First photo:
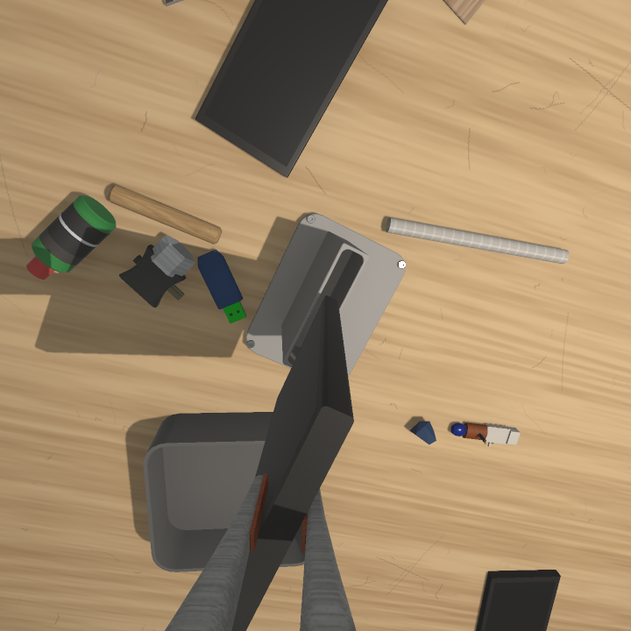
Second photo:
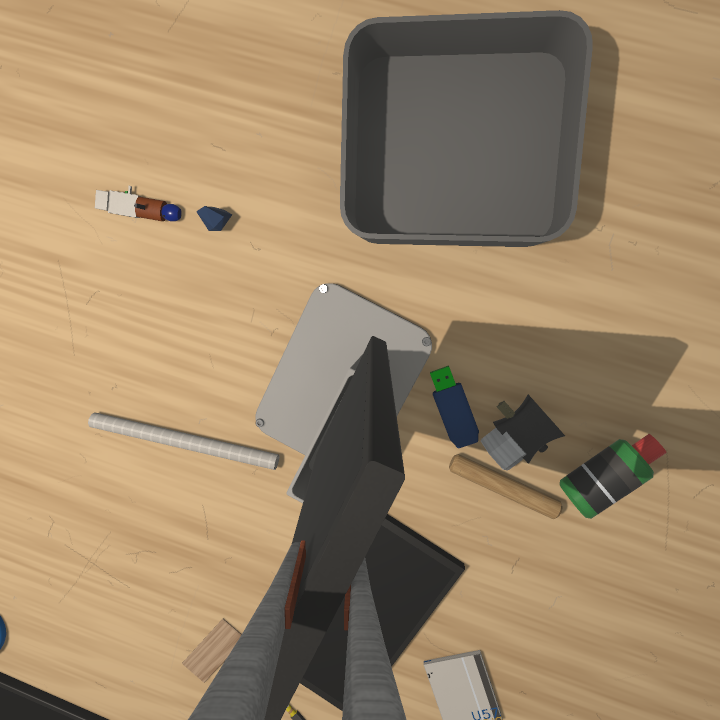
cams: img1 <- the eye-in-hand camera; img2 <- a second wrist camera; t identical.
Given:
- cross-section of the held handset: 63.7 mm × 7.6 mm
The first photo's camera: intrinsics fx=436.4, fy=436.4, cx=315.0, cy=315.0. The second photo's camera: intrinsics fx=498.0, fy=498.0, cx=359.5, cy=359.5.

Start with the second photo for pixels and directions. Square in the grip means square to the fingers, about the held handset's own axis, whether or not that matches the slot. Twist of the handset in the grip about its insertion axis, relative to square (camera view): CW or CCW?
CW
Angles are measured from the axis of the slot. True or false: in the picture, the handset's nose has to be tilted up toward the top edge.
False
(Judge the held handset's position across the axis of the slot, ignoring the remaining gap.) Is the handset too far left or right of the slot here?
right
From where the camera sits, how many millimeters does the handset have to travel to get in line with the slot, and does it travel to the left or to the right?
10.0 mm, to the left
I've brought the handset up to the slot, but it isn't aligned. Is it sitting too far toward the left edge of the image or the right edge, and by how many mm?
The right edge, 10.0 mm
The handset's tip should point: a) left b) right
b
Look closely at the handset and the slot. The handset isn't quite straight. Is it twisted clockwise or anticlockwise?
anticlockwise
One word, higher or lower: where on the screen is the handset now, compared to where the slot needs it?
higher
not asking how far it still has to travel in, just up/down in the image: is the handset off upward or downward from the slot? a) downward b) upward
b
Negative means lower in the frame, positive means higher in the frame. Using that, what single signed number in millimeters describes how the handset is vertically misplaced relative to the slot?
+21.0 mm
